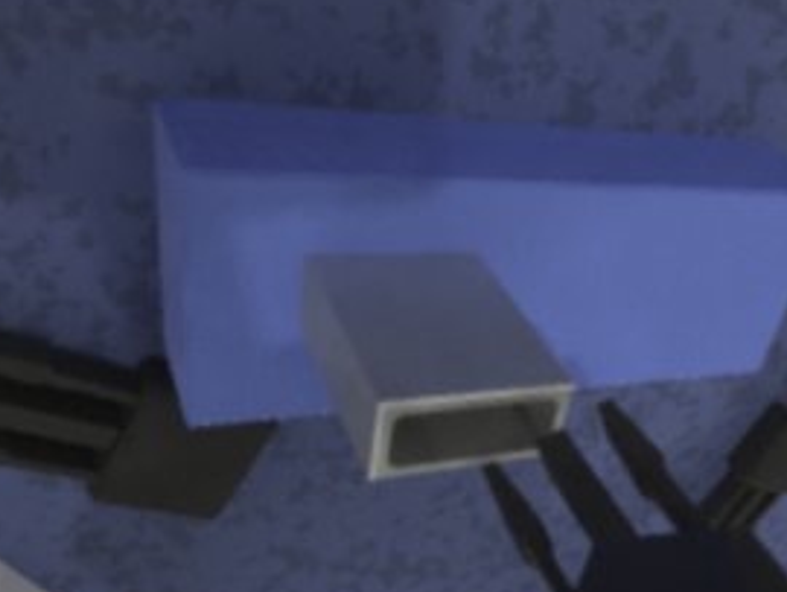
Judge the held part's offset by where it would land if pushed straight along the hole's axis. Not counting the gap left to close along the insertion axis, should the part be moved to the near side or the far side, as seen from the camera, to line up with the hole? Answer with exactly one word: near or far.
near
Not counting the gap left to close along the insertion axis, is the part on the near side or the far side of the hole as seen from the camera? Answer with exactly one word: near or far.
far
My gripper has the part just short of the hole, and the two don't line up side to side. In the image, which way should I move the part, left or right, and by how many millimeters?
Left, 5.8 mm
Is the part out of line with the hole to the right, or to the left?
right
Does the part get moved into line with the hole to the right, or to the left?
left
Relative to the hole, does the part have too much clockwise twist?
No.
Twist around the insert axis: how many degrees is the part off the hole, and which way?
29°, counterclockwise
